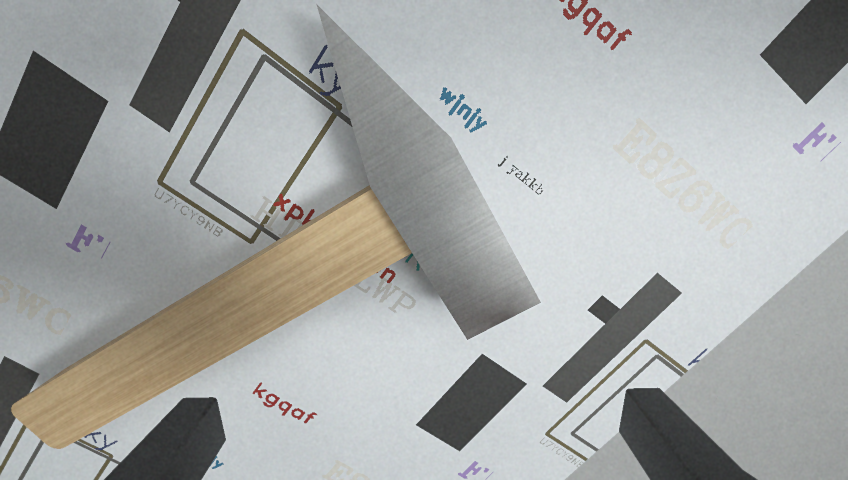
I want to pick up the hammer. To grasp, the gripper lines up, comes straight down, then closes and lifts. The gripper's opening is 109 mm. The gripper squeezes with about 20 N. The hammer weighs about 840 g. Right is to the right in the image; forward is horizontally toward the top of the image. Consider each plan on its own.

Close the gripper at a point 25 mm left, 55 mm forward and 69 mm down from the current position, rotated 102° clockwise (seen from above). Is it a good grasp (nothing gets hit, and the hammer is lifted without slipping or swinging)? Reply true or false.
false

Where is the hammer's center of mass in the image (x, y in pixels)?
[414, 215]

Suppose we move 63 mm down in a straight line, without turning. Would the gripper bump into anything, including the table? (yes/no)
yes

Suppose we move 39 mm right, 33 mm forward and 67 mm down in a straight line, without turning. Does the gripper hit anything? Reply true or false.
true
